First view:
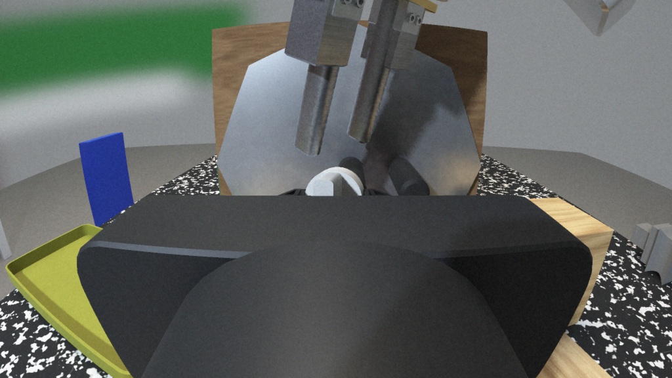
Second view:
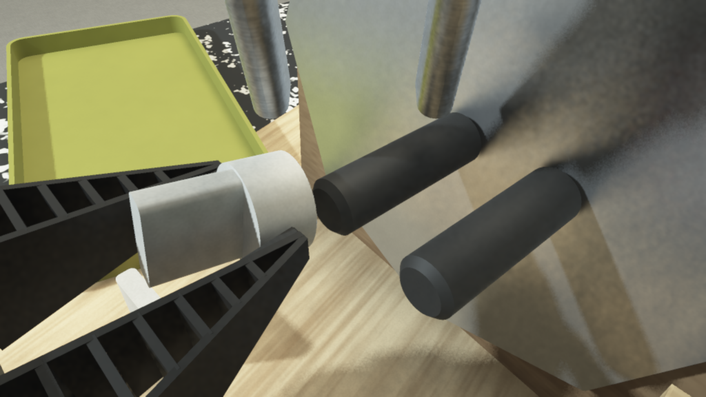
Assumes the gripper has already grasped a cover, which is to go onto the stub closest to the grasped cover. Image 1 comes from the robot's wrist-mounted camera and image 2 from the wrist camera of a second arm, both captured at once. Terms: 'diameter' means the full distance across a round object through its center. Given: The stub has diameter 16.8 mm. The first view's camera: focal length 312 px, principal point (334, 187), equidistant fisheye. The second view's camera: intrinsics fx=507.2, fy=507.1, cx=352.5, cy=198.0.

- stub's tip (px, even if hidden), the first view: (351, 194)
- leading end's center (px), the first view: (338, 193)
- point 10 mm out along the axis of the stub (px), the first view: (351, 200)
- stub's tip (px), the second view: (326, 210)
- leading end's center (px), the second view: (291, 200)
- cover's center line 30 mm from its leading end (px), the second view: (175, 232)
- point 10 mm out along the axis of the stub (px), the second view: (295, 227)
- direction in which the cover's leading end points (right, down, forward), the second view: [0.82, -0.25, 0.52]
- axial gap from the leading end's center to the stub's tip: 6 mm
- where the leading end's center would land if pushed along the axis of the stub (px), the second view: (310, 190)
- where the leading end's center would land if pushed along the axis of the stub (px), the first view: (338, 189)

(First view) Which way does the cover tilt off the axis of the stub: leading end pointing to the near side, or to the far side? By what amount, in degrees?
far side, 8 deg

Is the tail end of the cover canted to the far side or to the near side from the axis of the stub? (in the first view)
near side

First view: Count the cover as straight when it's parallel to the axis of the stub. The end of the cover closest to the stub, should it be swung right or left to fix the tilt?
It should be swung left.

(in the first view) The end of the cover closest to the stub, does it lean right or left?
It leans right.

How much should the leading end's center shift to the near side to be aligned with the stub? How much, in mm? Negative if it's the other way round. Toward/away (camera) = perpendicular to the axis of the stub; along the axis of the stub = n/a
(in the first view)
-2

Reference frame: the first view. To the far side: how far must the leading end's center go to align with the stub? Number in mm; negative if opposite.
2

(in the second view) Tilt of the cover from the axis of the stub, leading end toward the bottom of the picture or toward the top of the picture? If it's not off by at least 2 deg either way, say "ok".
down

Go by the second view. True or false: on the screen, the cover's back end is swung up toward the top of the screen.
True
